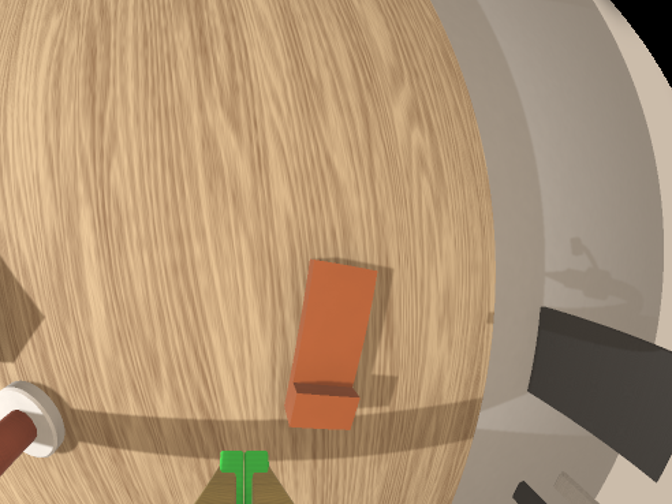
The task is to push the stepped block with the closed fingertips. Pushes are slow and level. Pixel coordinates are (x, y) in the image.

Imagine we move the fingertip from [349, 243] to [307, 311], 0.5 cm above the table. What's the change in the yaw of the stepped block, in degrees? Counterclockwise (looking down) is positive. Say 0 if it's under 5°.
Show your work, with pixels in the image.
In the image, it goes mostly down.
The center of mass is at [328, 357].
The push's line passes left of the center of mass.
Pushing down, left of the center of mass, turns it counterclockwise.
Answer: 16
